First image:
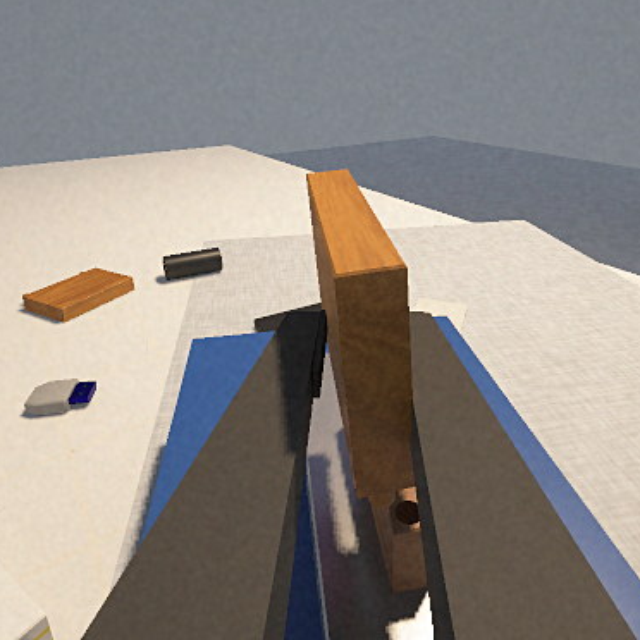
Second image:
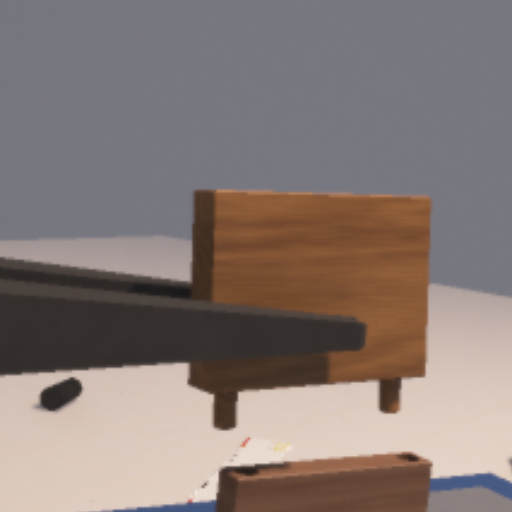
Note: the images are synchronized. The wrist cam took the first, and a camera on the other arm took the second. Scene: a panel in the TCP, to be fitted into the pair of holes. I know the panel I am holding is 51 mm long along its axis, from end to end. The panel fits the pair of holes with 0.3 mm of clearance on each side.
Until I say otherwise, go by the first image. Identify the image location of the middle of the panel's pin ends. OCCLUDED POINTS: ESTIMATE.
(362, 417)
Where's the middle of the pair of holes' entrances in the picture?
(383, 436)
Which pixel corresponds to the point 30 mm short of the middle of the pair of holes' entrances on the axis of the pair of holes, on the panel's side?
(386, 327)
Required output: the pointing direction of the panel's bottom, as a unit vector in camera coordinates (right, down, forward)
[0.07, 0.93, 0.37]
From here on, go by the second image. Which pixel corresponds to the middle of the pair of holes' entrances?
(330, 464)
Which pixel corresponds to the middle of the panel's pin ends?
(310, 419)
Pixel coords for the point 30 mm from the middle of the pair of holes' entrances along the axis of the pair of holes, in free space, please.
(345, 331)
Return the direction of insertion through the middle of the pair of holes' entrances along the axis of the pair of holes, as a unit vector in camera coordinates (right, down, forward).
[-0.11, 0.99, 0.05]
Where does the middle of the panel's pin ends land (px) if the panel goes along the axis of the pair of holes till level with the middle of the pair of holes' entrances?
(306, 456)
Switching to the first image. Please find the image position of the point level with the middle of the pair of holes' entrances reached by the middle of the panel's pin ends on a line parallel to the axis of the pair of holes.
(361, 447)
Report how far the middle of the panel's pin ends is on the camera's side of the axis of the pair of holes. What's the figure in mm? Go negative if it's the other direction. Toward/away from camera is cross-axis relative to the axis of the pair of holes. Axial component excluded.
4.0
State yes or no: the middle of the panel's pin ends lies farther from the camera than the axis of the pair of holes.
no
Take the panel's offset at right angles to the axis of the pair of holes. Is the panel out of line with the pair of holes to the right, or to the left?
left
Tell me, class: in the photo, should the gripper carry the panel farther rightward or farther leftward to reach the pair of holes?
It should carry it farther rightward.
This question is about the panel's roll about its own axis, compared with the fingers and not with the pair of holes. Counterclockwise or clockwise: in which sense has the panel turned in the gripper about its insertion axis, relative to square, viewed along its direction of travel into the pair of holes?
Counterclockwise
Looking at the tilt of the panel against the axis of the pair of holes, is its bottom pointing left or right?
right
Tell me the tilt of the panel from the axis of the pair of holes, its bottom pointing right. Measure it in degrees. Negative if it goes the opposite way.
4
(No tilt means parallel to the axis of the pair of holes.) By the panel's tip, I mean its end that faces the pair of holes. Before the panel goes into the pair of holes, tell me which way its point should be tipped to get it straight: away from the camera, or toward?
Toward
